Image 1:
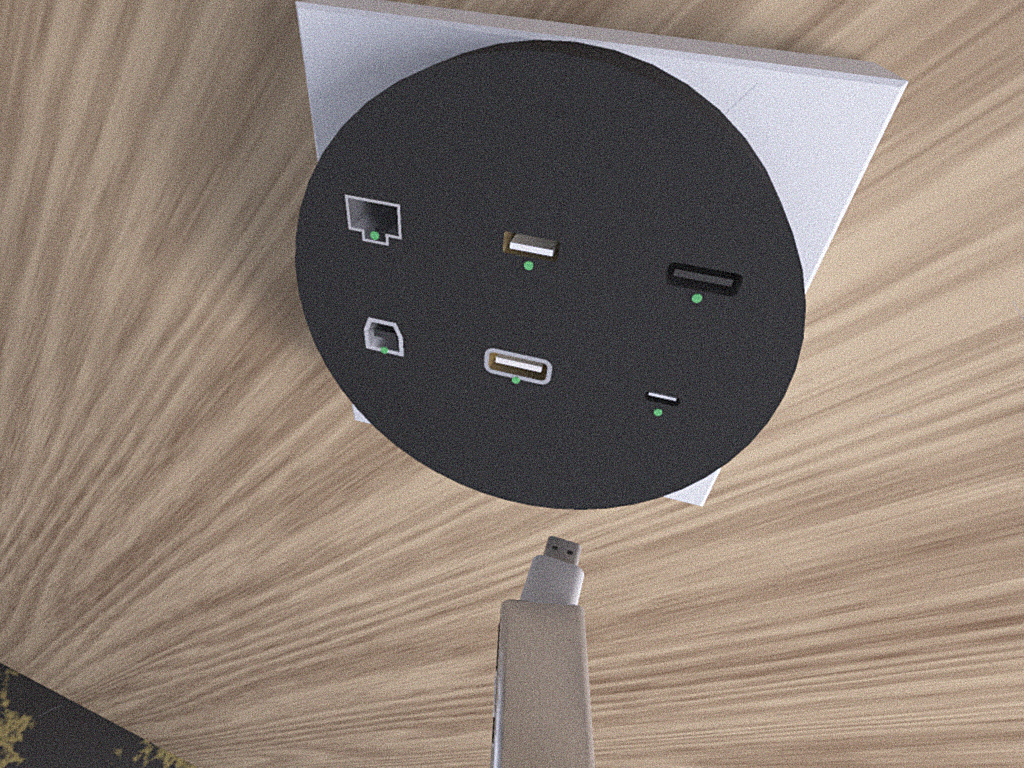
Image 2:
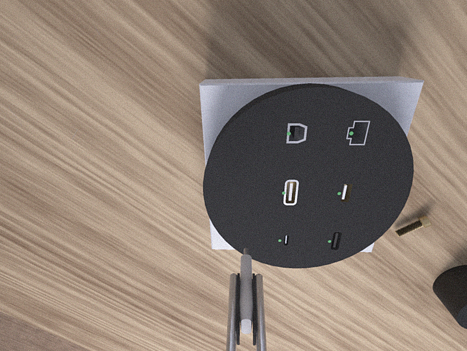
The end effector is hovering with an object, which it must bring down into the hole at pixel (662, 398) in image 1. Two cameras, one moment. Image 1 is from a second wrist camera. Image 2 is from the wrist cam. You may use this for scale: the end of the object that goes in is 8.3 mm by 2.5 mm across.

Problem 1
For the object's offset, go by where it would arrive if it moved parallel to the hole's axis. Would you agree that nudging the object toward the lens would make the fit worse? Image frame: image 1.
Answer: No

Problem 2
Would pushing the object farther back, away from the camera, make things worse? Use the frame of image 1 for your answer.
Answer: Yes

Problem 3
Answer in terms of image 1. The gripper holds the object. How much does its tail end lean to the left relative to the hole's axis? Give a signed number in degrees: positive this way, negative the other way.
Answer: 3

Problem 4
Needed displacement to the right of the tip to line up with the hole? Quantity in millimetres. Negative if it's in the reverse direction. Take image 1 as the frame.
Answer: 18
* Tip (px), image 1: [565, 542]
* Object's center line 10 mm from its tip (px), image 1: [555, 577]
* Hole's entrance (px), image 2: [286, 240]
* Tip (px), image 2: [246, 253]
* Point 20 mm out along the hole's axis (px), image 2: [291, 263]
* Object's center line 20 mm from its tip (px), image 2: [246, 283]
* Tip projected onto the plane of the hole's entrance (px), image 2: [246, 221]
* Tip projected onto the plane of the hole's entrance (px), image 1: [582, 458]

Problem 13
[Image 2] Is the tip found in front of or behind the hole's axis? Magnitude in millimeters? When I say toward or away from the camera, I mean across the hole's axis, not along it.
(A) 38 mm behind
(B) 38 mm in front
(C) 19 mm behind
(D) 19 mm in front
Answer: D
